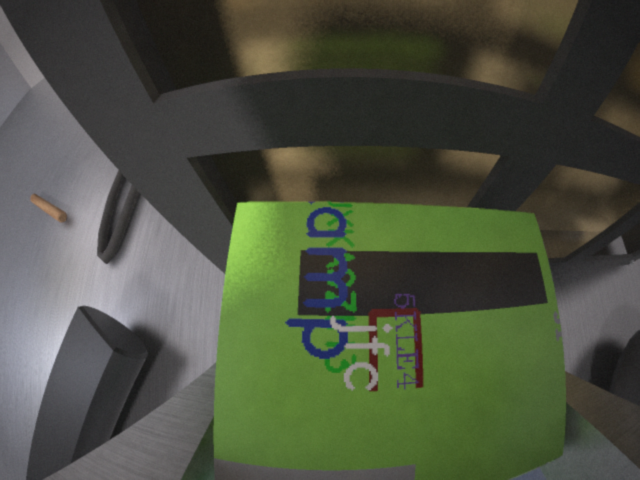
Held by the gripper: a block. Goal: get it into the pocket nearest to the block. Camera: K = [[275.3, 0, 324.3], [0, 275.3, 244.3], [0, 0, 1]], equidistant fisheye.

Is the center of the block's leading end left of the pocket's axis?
no
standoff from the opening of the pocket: 5.9 mm
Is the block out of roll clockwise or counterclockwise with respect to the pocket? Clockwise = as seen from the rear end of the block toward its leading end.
clockwise
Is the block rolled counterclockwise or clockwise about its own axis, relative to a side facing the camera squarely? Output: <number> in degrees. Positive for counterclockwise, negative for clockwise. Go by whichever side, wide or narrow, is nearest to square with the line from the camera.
-12
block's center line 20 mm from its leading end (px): (381, 361)
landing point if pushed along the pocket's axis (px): (376, 237)
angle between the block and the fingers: 55°
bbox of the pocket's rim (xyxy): [186, 156, 509, 269]
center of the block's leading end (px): (377, 262)
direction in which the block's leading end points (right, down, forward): [0.02, -0.91, 0.41]
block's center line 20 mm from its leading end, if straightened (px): (381, 361)
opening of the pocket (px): (348, 230)
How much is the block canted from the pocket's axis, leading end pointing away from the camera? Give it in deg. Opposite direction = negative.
0
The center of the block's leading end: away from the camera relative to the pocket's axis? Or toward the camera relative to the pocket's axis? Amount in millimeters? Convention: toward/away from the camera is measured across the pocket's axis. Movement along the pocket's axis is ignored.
4.0 mm away
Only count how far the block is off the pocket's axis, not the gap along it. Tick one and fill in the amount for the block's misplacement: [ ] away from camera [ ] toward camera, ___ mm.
Away from camera, 4.0 mm
